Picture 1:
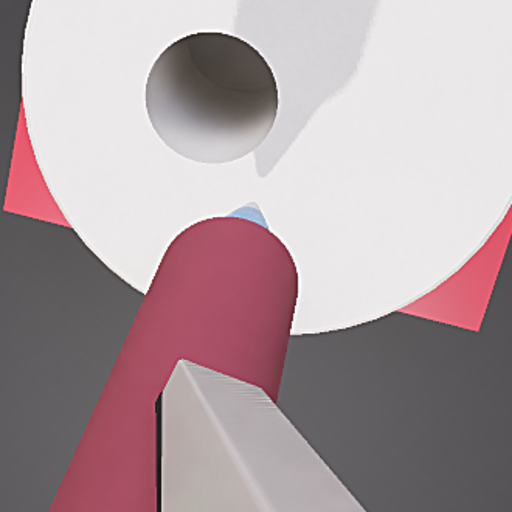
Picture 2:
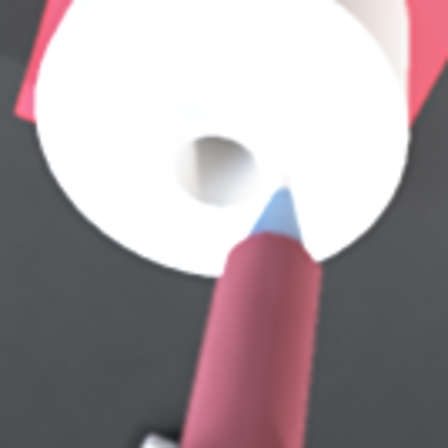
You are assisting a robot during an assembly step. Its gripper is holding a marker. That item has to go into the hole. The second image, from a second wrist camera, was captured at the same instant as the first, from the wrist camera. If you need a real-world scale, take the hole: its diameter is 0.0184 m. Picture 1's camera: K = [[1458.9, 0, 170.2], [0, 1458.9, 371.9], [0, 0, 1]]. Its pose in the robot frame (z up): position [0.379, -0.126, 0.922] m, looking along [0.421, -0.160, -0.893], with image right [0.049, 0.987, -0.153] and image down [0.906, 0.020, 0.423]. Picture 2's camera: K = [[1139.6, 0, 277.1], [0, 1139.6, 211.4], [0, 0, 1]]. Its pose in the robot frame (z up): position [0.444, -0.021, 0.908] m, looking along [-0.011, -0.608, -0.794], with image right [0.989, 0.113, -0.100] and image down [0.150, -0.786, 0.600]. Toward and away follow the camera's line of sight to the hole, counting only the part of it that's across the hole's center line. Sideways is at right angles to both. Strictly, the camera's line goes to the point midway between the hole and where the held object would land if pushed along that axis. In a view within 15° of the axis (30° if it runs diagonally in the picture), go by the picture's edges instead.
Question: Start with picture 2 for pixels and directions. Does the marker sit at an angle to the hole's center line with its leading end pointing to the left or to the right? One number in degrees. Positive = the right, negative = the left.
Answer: 0

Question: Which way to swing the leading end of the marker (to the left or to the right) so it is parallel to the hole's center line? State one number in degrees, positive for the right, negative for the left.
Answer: 0

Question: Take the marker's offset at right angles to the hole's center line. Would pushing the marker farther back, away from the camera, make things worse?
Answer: No
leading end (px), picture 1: (252, 207)
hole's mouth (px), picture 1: (211, 98)
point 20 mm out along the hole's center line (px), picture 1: (190, 140)
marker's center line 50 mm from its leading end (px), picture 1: (203, 359)
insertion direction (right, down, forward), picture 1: [0.15, -0.42, 0.89]
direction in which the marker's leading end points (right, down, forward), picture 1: [0.15, -0.42, 0.89]
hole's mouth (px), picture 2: (216, 172)
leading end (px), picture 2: (286, 175)
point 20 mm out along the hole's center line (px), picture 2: (201, 235)
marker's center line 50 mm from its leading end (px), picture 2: (256, 360)
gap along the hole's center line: 5.5 mm
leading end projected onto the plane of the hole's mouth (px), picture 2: (289, 158)
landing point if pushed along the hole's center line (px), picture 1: (256, 194)
